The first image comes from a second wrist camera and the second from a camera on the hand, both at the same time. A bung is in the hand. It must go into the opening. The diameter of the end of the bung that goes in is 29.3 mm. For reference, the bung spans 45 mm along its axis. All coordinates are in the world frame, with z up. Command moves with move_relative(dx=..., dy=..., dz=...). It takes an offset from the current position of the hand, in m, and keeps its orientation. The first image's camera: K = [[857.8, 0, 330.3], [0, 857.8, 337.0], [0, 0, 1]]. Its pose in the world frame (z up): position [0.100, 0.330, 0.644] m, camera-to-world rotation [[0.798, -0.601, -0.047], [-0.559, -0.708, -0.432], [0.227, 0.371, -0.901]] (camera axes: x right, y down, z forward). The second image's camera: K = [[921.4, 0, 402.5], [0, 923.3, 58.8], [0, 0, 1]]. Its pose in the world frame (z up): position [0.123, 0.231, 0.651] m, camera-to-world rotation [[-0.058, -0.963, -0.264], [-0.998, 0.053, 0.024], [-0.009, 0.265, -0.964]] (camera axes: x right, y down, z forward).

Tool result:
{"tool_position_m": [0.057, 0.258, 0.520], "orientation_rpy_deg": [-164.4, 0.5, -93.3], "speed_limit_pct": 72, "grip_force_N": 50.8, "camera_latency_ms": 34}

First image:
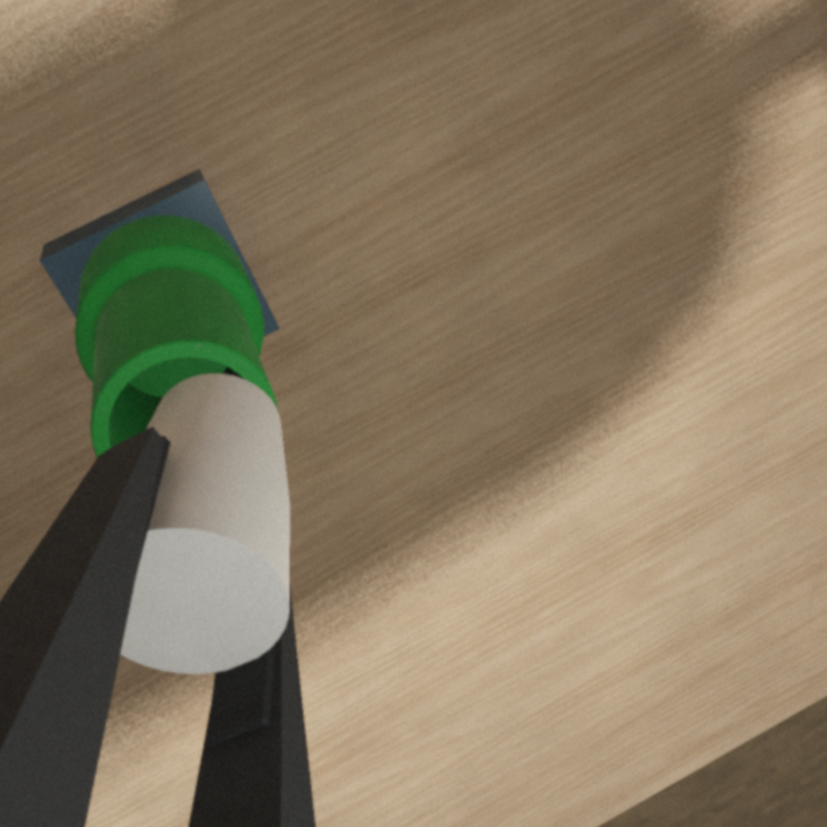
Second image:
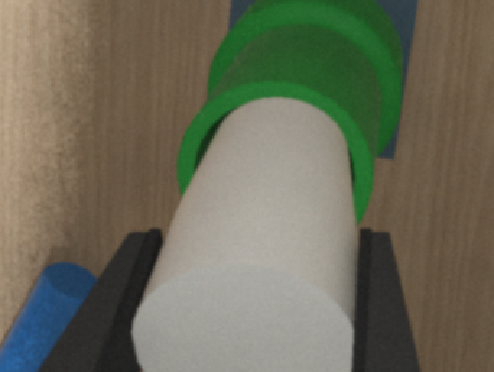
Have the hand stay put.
move_relative(dx=0.000, dy=0.000, dz=0.000)
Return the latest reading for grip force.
50.8 N
